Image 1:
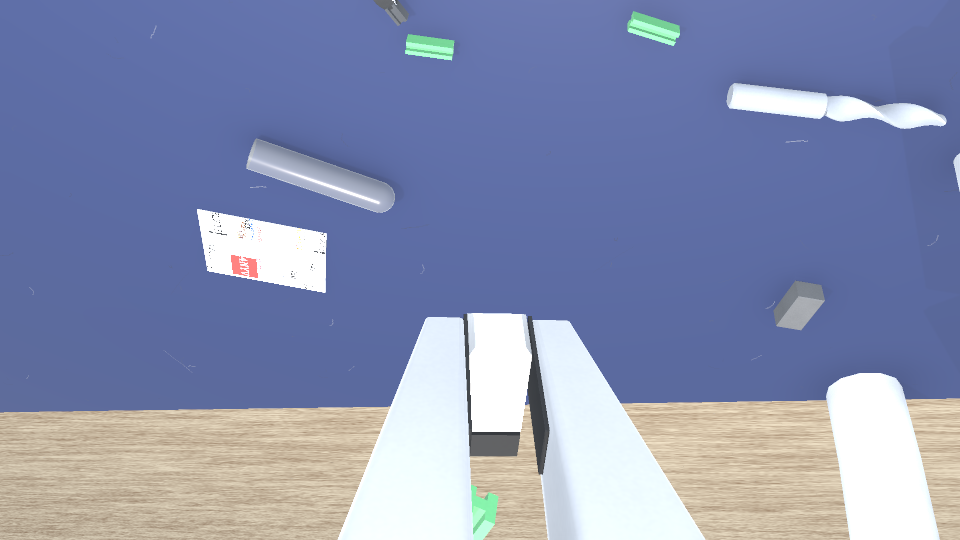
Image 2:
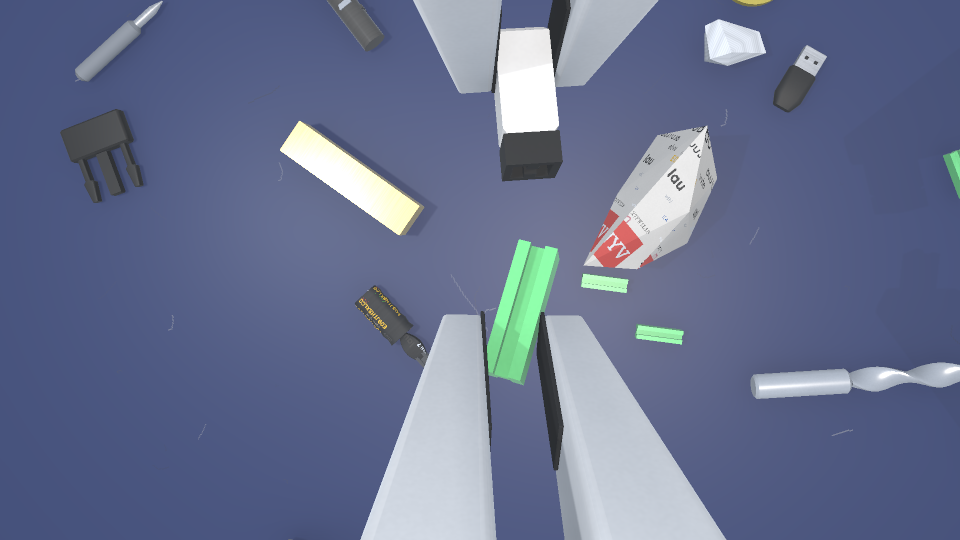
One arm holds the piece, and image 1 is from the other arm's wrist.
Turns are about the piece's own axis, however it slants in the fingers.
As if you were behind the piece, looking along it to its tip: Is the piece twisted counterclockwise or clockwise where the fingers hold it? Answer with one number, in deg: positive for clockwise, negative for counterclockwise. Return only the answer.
-12

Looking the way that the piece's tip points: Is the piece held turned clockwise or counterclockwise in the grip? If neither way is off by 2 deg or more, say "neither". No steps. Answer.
Counterclockwise
